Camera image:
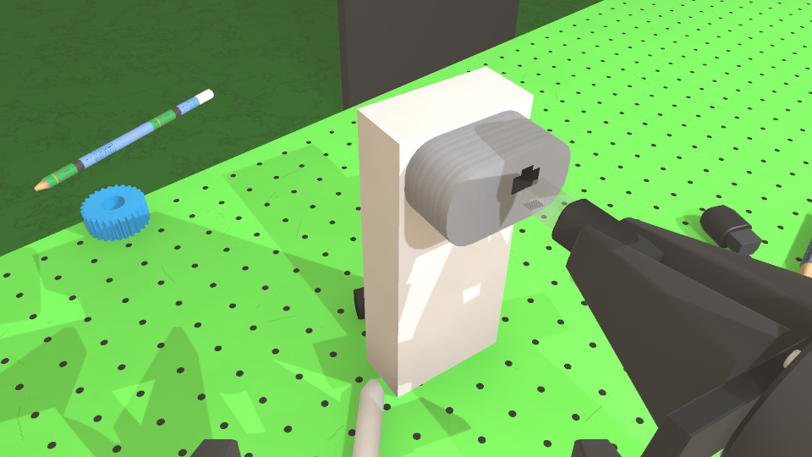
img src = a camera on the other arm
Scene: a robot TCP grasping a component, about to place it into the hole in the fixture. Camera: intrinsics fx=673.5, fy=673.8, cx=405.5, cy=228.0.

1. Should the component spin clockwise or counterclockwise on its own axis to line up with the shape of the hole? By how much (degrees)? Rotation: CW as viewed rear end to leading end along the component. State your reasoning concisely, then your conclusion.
Across its leading end, its midline runs from (527, 204) to (536, 181)
Matched to the hole, that would run from (529, 203) to (534, 182)
So it's rolled about 15° clockwise
So: 15° counterclockwise
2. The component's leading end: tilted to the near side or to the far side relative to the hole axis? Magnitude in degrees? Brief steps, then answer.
If it were straight, the component would be seen about 58° from end-on
It's seen about 66° from end-on
Its rear end leans 66 - 58 = 8° to the far side, so its leading end points to the near side
So: 8° to the near side
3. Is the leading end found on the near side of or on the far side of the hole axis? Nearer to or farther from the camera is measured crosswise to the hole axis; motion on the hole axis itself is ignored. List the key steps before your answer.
Leading end at (531, 192), hole at (525, 181)
Gap along the axis ≈ 7.5 mm
Pushed straight in, it lands at (516, 181)
Its miss has a component of 7.4 px to the near side
Scale that way ≈ 1.68 px/mm
Offset = 7.4 / 1.68 = 4.4 mm
So: Near side
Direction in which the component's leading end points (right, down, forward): [-0.66, -0.55, 0.51]
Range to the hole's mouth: 22.9 cm
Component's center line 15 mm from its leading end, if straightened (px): (564, 217)
